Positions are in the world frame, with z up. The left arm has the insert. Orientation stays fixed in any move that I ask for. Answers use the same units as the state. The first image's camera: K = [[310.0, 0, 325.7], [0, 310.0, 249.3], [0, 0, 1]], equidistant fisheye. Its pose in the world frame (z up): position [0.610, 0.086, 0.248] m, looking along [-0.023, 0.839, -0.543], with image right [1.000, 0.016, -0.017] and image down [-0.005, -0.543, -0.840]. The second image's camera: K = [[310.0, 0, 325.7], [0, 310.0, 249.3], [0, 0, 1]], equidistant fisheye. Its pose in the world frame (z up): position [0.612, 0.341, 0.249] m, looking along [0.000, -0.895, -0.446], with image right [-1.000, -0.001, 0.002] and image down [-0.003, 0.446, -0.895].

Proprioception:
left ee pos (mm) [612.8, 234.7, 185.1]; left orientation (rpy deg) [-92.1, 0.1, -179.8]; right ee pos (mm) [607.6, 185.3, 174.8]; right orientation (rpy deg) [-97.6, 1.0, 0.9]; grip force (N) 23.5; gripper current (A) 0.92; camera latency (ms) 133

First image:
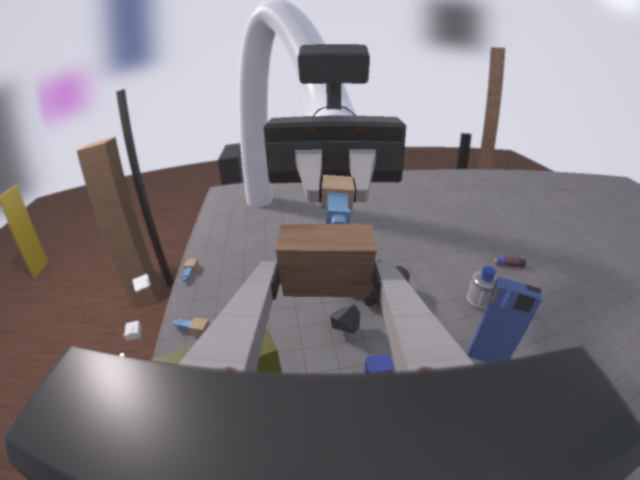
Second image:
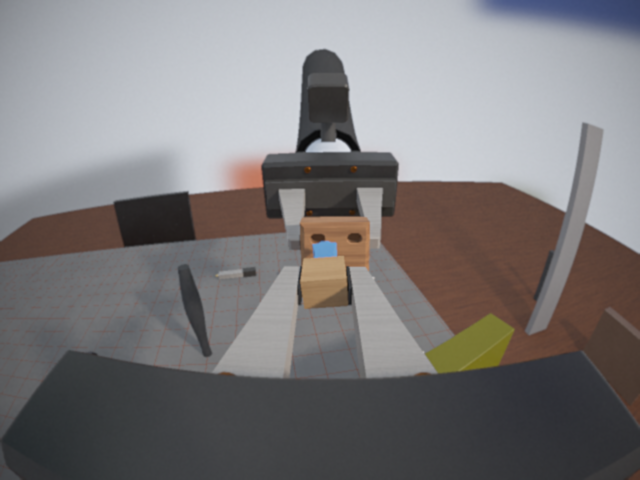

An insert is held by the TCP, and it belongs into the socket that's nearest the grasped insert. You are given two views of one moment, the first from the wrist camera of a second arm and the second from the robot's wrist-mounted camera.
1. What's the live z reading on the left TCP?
185.1
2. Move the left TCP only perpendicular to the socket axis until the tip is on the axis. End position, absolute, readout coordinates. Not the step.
[616.5, 234.5, 186.1]
